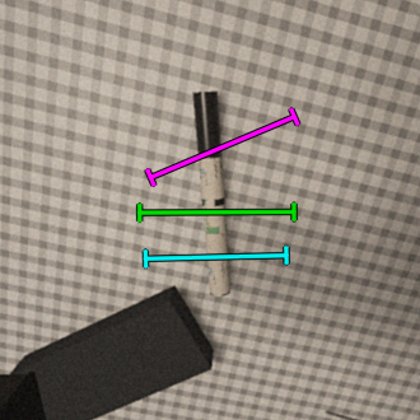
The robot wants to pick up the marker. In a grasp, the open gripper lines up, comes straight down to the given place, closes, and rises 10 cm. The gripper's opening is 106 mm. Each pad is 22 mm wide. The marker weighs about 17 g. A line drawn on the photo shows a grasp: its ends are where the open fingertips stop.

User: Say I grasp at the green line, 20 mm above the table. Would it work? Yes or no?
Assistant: No
